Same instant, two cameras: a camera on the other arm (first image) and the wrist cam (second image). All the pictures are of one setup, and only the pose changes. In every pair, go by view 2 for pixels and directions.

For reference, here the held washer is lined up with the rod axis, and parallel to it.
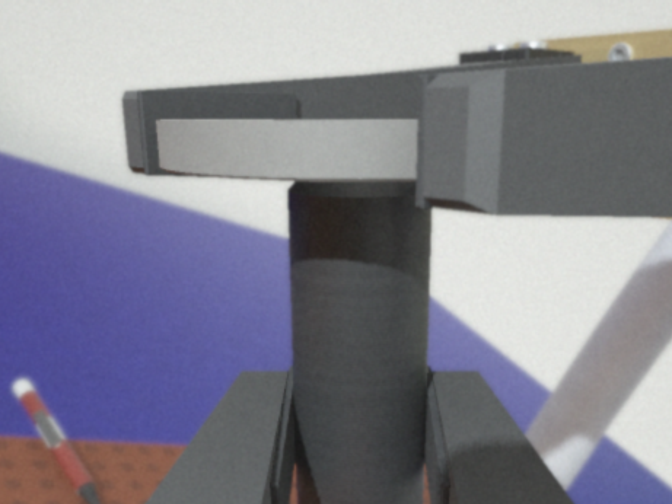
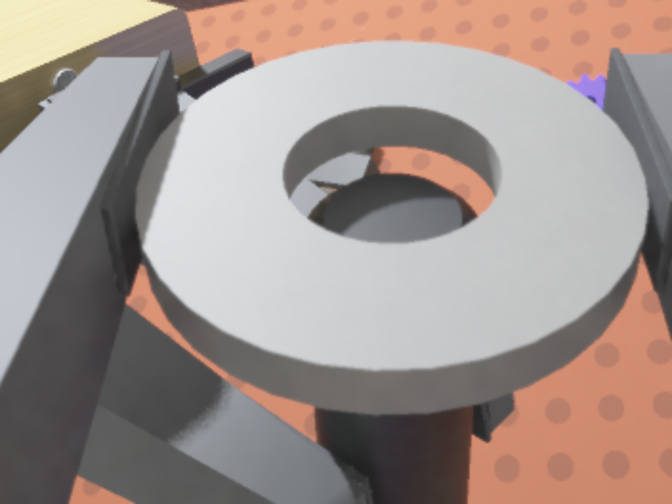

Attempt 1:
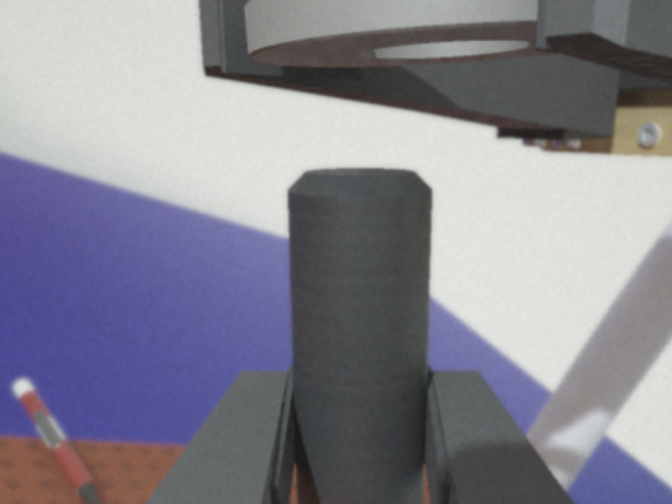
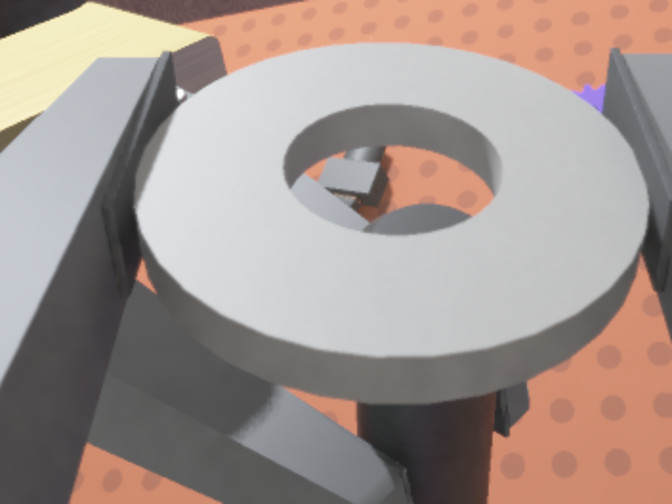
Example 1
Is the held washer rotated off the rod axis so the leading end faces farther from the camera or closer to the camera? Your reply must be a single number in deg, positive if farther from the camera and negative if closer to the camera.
-2
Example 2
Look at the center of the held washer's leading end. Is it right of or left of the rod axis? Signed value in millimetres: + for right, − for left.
-4
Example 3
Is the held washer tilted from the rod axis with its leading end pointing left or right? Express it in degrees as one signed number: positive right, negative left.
-2
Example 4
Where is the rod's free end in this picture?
(428, 242)
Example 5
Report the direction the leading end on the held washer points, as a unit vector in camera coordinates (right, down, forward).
[-0.04, 0.87, 0.48]
